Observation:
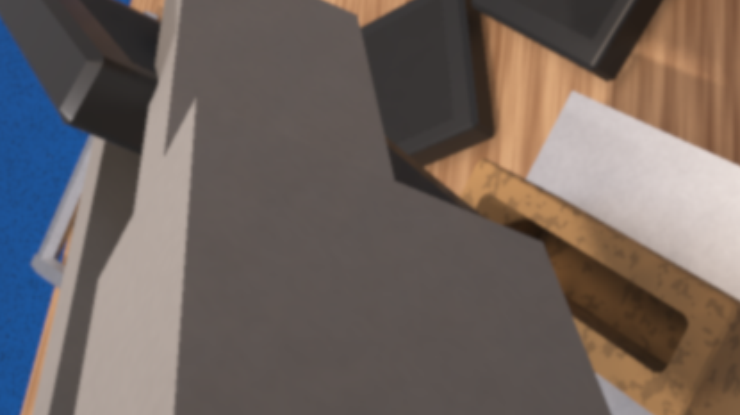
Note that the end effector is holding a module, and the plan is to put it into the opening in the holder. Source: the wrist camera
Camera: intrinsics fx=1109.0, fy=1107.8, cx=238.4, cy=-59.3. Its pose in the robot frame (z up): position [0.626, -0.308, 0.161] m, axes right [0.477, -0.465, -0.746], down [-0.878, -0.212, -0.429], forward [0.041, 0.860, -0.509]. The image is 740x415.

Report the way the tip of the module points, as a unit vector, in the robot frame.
[0.02, -0.07, -1.00]

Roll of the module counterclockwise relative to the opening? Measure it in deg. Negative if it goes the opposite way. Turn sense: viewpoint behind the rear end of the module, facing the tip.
-4

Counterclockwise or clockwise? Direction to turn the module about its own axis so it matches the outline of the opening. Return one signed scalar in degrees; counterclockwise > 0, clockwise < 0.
4

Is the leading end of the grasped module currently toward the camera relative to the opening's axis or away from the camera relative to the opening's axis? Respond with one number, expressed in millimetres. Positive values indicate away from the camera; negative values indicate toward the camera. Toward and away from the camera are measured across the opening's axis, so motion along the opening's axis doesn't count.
5

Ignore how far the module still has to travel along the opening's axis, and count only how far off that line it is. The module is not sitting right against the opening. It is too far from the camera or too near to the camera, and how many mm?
Too far from the camera, by 5 mm.

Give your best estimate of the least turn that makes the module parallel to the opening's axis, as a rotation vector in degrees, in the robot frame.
[4, 1, 0]

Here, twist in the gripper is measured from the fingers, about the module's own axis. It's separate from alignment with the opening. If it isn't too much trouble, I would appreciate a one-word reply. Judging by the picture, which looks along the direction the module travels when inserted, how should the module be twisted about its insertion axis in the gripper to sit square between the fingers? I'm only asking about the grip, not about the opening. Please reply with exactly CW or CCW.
CW

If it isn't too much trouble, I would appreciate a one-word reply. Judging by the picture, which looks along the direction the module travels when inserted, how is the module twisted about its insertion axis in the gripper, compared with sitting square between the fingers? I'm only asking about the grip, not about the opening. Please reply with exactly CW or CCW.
CCW

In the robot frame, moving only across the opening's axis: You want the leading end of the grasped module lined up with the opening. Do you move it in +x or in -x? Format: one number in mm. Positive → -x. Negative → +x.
0

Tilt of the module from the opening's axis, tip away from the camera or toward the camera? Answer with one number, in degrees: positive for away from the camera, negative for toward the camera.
-4

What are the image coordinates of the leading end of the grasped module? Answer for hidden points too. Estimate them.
(422,200)

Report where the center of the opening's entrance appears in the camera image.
(563,273)

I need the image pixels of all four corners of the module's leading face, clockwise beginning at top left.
(366,128), (515,251), (492,289), (348,159)

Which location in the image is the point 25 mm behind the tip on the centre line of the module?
(265,129)

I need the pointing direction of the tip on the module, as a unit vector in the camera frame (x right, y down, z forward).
[0.78, 0.43, 0.45]

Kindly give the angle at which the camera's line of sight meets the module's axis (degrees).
49

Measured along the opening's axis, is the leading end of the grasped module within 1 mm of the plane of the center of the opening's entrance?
no

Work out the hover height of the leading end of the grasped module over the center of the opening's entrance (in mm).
23

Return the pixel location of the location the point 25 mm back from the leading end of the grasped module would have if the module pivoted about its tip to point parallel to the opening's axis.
(274,130)

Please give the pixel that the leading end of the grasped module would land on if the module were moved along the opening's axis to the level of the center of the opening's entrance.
(537,254)
